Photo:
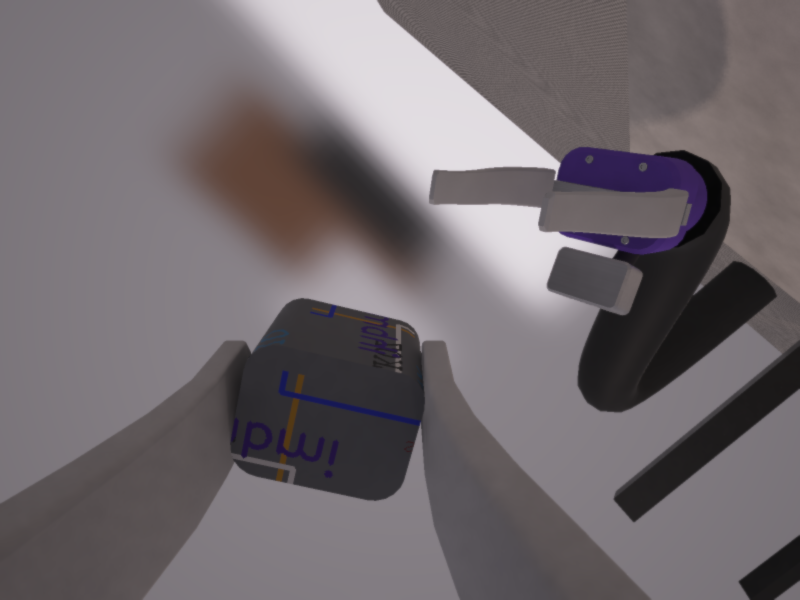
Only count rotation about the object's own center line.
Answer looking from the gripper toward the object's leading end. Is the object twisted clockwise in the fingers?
Yes

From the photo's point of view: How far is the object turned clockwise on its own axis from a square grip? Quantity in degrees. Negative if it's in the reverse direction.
+14
